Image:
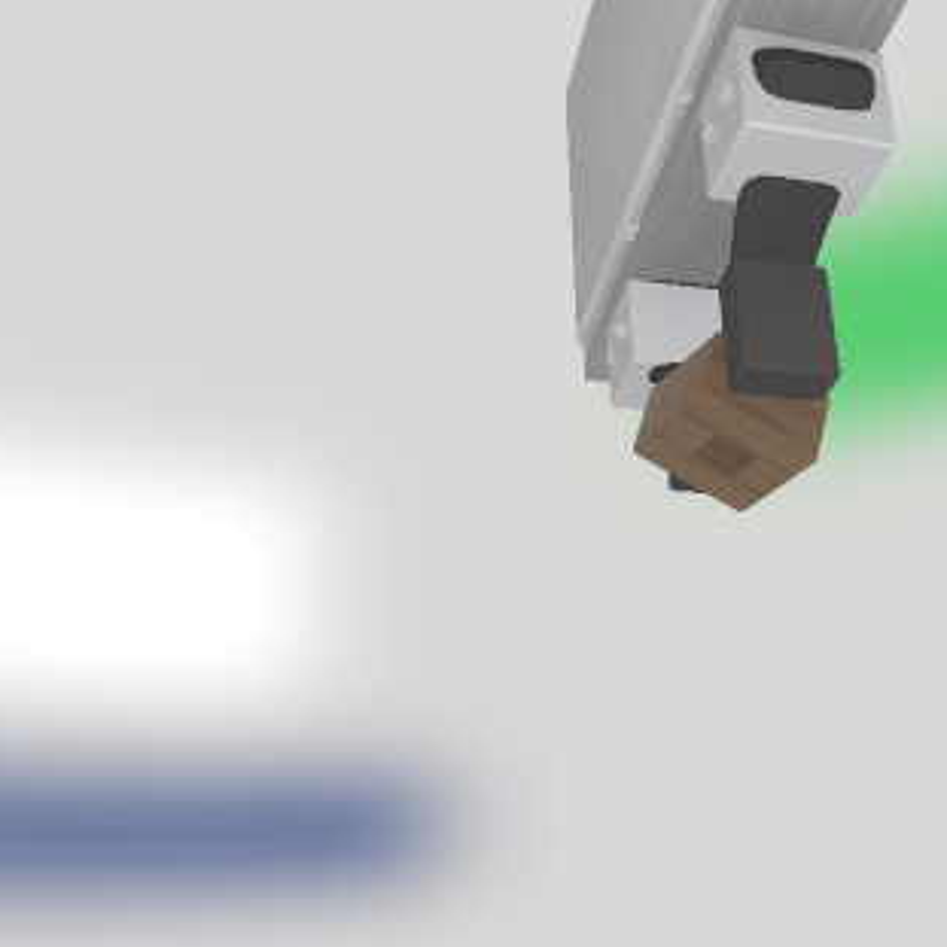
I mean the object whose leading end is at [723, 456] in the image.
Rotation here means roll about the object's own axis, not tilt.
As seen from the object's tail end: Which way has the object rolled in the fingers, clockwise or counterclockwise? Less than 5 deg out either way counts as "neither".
Counterclockwise
